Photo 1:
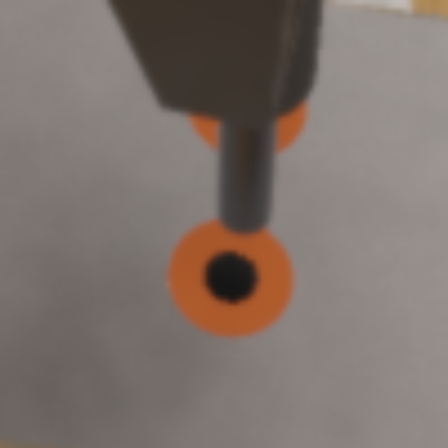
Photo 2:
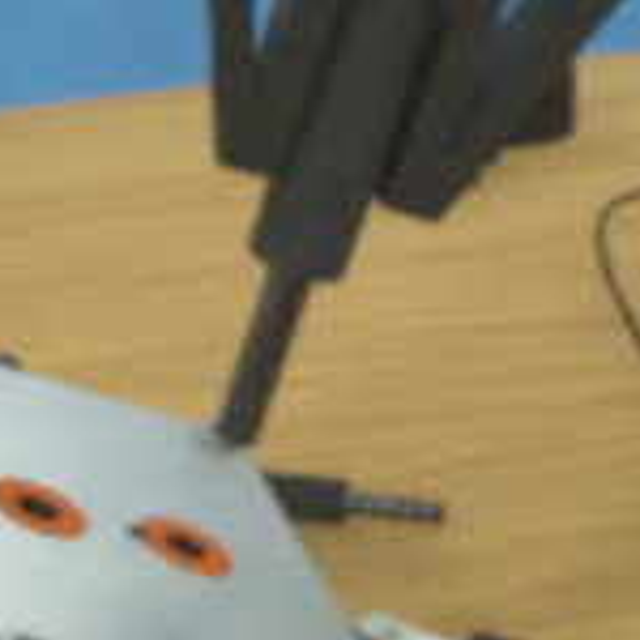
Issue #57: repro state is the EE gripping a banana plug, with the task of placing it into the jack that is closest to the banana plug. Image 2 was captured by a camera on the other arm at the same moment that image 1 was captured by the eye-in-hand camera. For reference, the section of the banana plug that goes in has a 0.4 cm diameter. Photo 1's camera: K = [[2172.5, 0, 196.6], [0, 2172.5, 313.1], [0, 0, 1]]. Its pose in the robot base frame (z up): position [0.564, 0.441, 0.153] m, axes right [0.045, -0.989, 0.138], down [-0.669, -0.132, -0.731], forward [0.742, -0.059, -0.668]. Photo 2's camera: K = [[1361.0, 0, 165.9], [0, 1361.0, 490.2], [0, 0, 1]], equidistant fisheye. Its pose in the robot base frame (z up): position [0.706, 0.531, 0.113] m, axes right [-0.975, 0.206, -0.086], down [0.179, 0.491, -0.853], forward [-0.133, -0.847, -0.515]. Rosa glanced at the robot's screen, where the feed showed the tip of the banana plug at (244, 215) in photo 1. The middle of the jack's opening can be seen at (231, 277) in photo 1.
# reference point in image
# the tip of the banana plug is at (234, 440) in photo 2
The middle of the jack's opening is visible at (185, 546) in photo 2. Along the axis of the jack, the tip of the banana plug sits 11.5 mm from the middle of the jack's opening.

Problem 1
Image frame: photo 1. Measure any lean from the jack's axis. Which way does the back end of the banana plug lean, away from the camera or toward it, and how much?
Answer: Away from the camera, 8 degrees.

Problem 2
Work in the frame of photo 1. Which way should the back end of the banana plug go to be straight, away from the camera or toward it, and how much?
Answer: Toward the camera, 8 degrees.

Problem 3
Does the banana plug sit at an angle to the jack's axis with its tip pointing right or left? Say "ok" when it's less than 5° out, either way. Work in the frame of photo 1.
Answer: right

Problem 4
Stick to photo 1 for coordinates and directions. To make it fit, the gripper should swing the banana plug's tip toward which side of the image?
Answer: Left
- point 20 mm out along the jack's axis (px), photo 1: (267, 179)
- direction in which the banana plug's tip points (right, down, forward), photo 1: [-0.01, 0.48, 0.88]
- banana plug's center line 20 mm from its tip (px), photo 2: (304, 237)
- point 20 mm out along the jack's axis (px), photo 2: (278, 355)
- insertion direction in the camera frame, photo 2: [-0.39, 0.84, 0.38]
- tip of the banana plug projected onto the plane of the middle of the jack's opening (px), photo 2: (181, 548)
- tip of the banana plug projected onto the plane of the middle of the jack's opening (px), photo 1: (224, 269)

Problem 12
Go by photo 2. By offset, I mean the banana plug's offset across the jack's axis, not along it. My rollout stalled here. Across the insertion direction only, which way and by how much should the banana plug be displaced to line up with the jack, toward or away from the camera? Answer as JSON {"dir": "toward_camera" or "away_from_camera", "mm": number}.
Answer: {"dir": "away_from_camera", "mm": 0.7}

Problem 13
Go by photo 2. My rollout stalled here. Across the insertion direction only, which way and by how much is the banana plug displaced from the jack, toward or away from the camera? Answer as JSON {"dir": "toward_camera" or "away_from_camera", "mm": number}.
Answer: {"dir": "toward_camera", "mm": 0.7}
